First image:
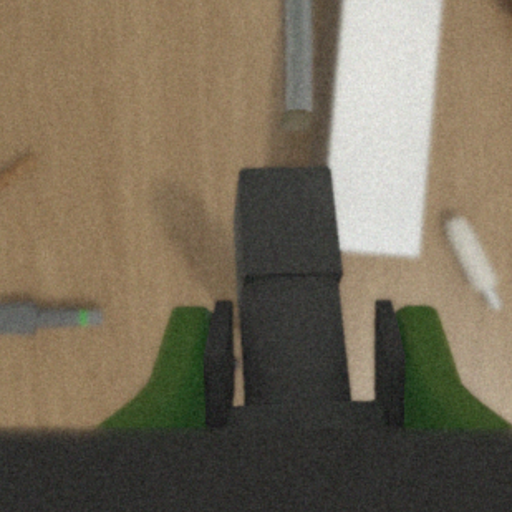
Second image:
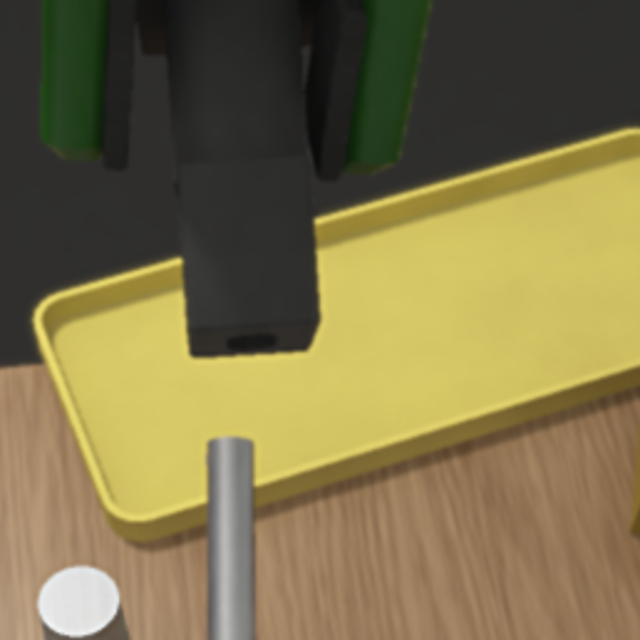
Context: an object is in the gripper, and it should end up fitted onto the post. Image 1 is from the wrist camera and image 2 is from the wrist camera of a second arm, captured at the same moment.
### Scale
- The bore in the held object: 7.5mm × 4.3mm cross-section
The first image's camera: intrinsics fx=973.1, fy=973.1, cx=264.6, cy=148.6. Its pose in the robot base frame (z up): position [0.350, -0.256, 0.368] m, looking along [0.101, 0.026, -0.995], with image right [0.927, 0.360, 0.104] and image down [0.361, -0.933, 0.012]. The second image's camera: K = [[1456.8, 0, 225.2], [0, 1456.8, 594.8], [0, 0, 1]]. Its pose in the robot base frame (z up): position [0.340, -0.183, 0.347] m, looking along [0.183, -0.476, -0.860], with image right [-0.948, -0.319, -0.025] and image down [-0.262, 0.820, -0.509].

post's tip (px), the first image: [296, 119]
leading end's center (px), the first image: [279, 193]
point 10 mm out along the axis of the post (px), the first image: [296, 199]
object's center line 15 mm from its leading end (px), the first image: [289, 314]
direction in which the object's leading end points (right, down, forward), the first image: [-0.07, -0.87, 0.50]
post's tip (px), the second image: [229, 449]
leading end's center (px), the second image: [252, 342]
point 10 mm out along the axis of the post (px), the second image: [228, 331]
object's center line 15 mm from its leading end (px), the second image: [240, 159]
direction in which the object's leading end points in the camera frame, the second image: [0.07, 1.00, 0.00]
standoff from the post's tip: 9.2 mm
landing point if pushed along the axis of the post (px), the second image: [253, 450]
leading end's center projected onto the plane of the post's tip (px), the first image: [280, 120]
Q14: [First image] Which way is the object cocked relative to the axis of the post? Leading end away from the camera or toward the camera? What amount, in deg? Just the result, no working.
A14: 10.3 degrees away
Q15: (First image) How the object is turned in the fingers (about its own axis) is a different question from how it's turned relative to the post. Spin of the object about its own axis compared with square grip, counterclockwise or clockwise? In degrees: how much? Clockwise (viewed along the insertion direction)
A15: 7.0 degrees clockwise
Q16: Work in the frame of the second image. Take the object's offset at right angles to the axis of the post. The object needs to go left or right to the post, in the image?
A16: Left
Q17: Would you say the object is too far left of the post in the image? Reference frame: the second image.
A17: No
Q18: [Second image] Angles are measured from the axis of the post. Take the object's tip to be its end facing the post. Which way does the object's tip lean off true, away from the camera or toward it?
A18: Away
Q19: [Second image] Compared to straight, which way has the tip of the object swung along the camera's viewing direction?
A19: Away from the camera
